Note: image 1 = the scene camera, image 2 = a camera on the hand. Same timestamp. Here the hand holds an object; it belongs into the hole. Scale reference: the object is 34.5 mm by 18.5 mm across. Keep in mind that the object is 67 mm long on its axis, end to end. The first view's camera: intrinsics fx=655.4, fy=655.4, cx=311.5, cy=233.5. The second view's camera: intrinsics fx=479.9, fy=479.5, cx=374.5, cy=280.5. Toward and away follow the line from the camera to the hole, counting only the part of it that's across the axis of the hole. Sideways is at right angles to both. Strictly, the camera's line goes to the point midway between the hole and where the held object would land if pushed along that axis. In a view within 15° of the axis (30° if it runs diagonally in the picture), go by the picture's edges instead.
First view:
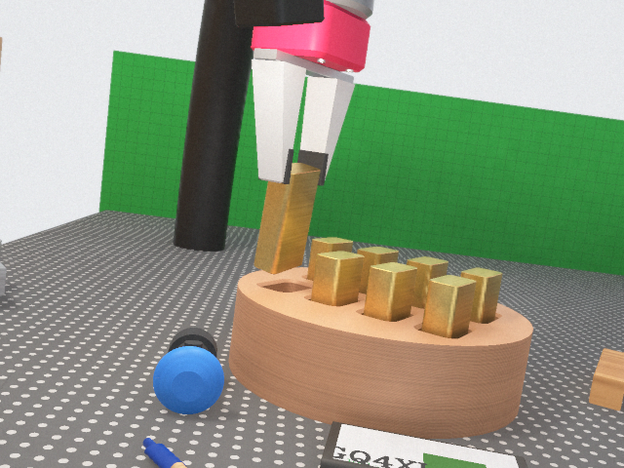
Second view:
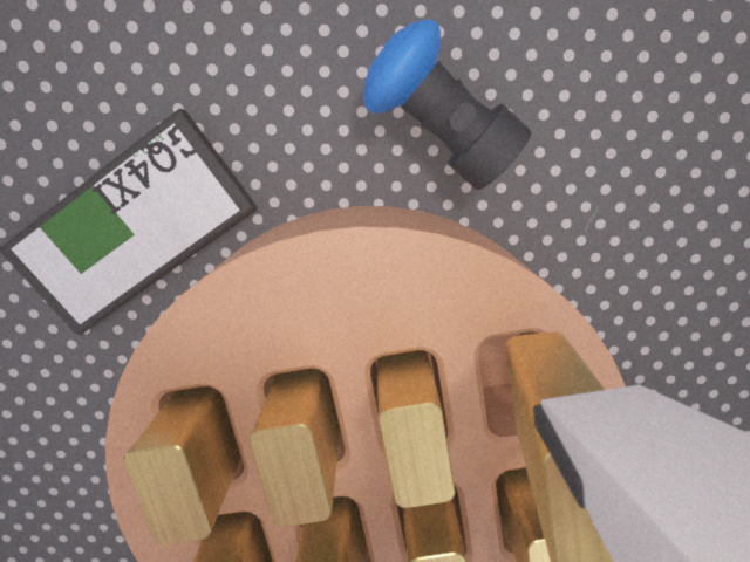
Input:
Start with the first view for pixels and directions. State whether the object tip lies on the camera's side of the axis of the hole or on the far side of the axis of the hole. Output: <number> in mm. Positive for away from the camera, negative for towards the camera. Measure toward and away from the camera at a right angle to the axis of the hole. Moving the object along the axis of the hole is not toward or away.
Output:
-4.6
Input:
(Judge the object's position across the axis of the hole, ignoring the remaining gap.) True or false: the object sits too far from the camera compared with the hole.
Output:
False
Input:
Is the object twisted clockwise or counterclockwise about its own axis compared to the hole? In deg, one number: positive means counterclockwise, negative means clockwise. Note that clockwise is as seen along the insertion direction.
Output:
0
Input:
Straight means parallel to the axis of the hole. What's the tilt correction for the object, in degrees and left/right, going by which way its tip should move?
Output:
3° right
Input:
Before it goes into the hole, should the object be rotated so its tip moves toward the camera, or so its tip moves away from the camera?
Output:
It should be rotated so its tip moves toward the camera.
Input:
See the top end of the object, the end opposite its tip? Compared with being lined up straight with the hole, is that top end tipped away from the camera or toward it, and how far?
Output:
Toward the camera, 11 degrees.
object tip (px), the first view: (278, 265)
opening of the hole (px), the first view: (287, 285)
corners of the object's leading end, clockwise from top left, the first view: (251, 265), (282, 255), (303, 264), (273, 275)
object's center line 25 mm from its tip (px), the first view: (284, 230)
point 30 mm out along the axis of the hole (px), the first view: (292, 241)
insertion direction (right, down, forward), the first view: [-0.13, 0.98, 0.13]
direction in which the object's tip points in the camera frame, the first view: [-0.19, 0.93, 0.31]
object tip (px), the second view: (540, 386)
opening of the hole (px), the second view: (518, 388)
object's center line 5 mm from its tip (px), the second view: (543, 392)
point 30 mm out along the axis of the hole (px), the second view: (549, 440)
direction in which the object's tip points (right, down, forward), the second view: [0.16, -0.18, 0.97]
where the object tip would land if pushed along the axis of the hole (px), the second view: (527, 366)
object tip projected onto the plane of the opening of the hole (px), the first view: (275, 285)
